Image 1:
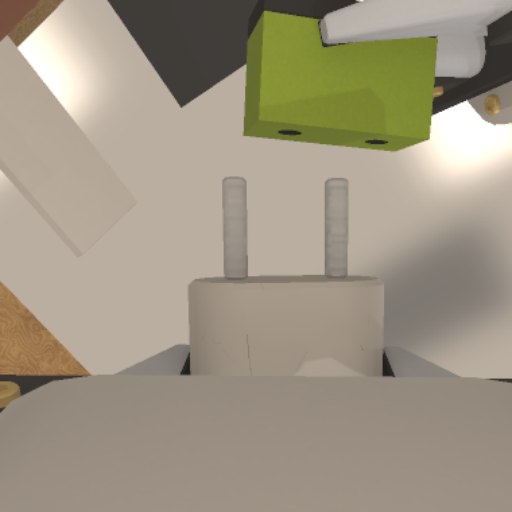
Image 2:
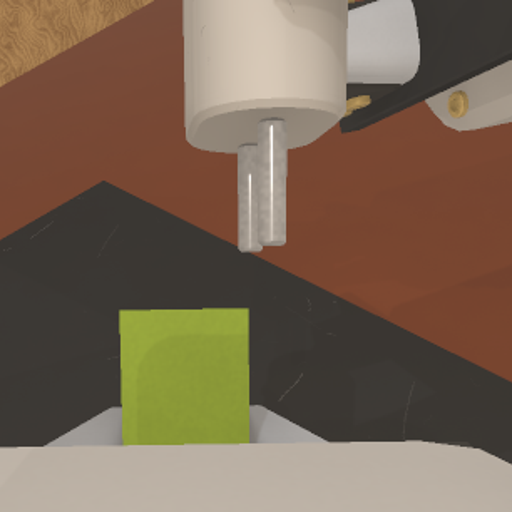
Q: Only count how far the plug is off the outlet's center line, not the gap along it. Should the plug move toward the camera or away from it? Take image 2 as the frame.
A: toward

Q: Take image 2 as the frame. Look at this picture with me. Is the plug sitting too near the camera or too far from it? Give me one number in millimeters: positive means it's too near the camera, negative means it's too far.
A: -13.6 mm

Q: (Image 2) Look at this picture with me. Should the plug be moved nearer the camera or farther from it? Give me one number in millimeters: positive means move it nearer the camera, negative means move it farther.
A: +13.6 mm

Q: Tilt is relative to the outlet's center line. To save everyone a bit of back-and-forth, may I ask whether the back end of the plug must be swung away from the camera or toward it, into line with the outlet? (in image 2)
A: Away

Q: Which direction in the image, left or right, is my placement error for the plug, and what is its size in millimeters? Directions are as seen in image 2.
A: Right, 12.1 mm

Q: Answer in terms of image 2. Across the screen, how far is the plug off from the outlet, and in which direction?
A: 12.1 mm to the right

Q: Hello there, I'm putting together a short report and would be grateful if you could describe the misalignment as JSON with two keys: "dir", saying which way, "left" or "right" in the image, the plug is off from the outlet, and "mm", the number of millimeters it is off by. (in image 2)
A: {"dir": "right", "mm": 12.1}
